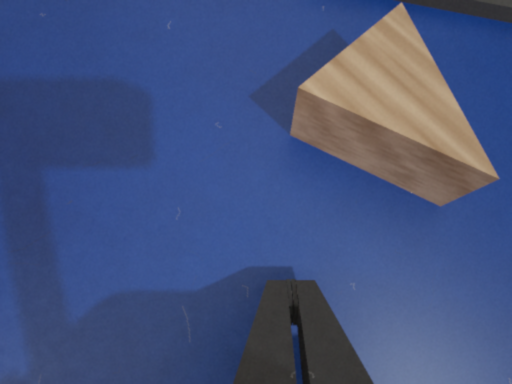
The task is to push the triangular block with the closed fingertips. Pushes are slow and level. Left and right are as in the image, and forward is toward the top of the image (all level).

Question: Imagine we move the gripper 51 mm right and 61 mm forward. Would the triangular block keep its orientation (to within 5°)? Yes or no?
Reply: No
